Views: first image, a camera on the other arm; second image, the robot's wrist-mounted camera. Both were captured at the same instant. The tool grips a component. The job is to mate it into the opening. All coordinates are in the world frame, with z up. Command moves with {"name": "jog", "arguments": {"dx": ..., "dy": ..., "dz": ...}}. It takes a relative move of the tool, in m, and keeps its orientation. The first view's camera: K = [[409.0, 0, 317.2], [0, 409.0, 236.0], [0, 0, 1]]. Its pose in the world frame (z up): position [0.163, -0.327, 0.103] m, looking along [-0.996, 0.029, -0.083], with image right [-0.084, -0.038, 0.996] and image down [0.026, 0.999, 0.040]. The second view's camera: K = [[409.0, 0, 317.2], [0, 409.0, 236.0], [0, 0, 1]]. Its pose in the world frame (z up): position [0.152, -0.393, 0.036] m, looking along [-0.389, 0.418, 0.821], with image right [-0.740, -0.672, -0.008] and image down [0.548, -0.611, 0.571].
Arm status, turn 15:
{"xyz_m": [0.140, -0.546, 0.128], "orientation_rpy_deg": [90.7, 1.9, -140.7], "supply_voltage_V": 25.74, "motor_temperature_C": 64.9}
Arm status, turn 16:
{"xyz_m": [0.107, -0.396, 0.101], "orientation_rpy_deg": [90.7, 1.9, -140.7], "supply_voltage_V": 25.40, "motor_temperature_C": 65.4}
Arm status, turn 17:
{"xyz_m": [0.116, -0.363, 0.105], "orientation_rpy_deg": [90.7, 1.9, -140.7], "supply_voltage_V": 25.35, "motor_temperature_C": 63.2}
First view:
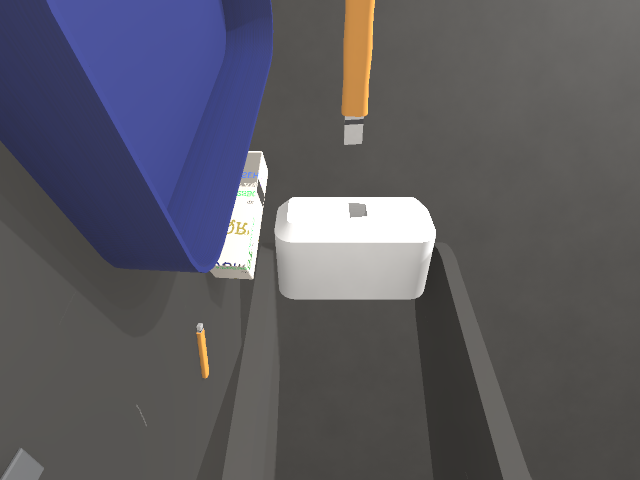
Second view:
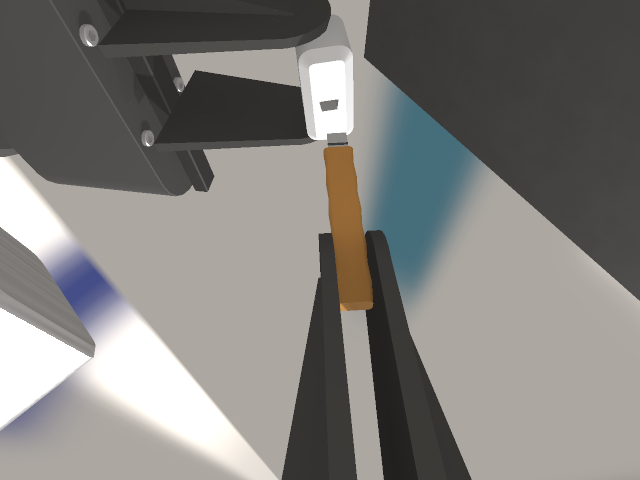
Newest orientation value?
[90.7, 1.9, -140.7]
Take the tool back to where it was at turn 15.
{"name": "jog", "arguments": {"dx": 0.024, "dy": -0.183, "dz": 0.023}}
